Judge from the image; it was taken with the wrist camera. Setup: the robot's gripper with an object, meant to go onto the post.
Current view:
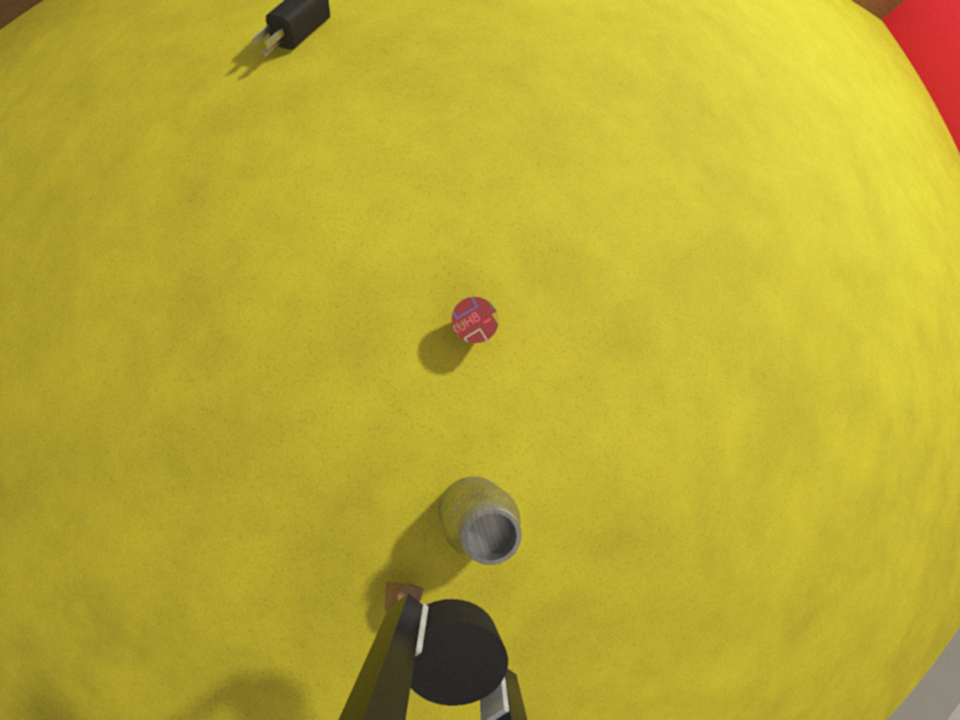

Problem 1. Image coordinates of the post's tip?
(492, 537)
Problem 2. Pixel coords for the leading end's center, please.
(450, 639)
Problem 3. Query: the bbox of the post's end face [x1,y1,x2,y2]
[463, 509, 520, 564]
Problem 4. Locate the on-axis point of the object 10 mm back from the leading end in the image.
(453, 654)
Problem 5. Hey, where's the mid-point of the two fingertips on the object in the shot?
(454, 642)
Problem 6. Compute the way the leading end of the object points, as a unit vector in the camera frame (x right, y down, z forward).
[-0.15, 0.13, 0.98]
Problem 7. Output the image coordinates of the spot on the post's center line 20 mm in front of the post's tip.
(502, 551)
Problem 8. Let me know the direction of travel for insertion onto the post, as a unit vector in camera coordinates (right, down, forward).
[-0.15, 0.13, 0.98]
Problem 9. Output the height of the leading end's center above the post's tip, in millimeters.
45.2 mm
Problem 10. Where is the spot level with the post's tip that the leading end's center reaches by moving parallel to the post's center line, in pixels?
(439, 588)
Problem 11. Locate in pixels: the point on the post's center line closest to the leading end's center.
(518, 573)
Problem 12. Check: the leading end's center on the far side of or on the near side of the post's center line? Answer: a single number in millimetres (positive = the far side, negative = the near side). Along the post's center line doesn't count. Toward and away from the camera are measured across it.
+13.3
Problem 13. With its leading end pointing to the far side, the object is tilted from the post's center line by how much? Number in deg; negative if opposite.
0
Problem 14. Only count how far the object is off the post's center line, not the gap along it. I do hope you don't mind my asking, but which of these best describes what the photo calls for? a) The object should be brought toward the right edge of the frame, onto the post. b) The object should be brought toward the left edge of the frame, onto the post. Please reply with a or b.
a
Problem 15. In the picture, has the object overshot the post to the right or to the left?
It has overshot to the left.
